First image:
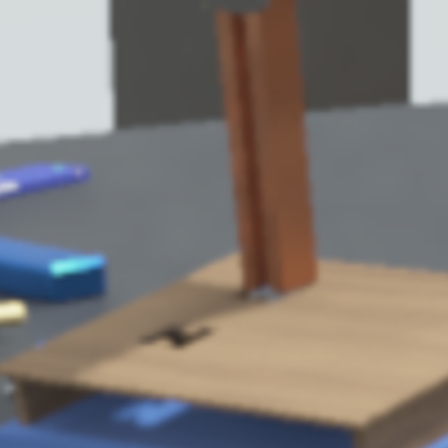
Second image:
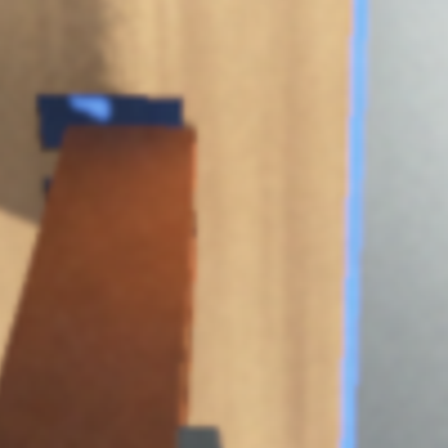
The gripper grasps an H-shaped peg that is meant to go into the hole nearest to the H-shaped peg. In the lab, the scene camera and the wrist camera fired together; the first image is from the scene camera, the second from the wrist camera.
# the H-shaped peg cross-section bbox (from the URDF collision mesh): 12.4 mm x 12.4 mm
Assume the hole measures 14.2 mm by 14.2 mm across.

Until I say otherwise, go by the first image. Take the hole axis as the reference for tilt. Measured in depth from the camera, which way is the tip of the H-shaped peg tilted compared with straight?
Toward the camera
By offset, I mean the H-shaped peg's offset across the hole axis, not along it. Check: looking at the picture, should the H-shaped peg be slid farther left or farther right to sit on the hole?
Farther left
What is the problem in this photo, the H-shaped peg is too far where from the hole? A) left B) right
B
